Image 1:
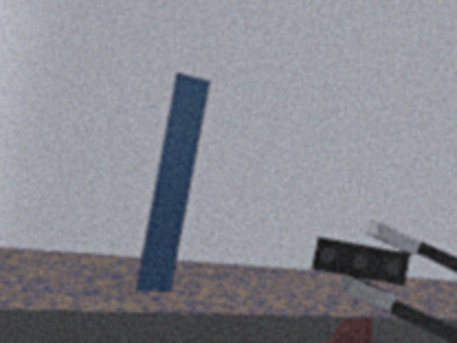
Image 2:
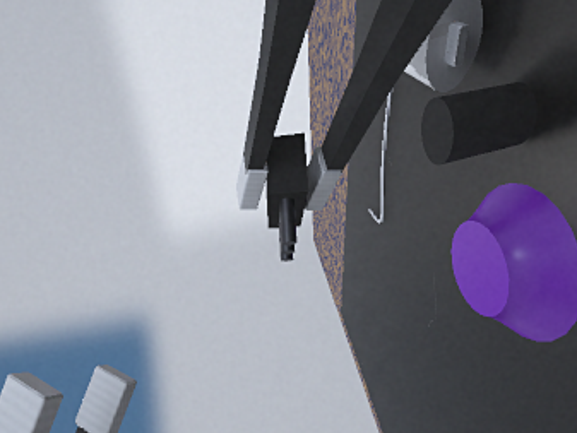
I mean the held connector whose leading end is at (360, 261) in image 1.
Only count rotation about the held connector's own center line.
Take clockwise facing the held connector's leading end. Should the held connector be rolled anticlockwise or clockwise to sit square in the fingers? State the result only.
Clockwise

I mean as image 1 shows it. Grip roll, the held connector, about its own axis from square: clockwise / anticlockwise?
Anticlockwise

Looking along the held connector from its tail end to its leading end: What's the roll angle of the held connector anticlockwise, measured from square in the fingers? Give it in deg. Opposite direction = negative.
-15

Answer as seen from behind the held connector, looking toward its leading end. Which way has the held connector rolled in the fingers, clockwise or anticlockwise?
Clockwise
